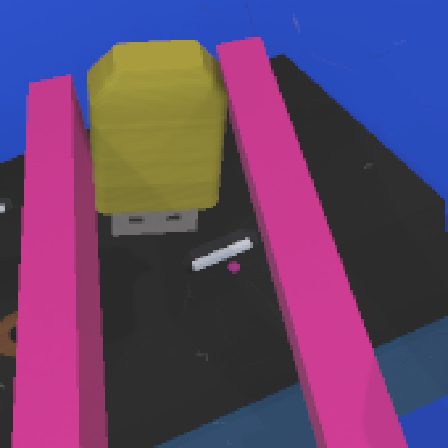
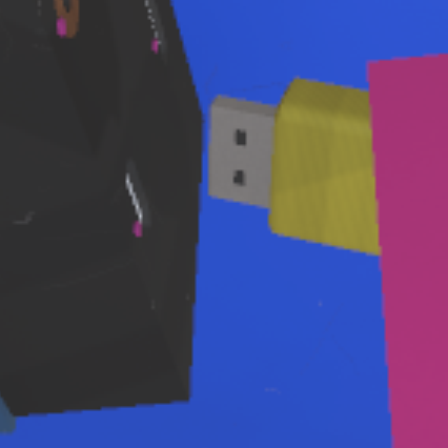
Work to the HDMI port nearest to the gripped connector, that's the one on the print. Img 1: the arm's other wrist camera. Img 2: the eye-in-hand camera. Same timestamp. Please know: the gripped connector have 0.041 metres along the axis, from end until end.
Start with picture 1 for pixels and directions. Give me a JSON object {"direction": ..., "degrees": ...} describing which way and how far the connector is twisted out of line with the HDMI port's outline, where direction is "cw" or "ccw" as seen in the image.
{"direction": "cw", "degrees": 17}
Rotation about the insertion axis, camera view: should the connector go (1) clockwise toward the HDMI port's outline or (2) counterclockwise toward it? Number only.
2
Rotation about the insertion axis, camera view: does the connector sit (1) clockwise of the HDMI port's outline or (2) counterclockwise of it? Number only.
1
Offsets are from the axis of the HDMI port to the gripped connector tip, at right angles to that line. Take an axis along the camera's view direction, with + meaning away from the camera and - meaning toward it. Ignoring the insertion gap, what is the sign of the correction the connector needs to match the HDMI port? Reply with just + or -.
+
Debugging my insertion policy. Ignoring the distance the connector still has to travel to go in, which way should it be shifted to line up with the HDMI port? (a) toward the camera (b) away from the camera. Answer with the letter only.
b
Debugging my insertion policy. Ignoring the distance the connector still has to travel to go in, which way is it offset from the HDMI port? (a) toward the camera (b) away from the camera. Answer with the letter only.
a
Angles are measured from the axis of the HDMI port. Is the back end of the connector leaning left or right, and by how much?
Right, 10°
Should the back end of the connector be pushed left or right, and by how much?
Left, 10°
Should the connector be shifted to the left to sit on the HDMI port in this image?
No
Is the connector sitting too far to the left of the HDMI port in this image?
Yes
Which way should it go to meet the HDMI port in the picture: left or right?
Right
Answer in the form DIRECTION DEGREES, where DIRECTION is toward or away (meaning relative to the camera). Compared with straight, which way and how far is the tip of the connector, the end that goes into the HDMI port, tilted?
away 15
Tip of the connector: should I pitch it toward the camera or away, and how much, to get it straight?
Toward, 15°
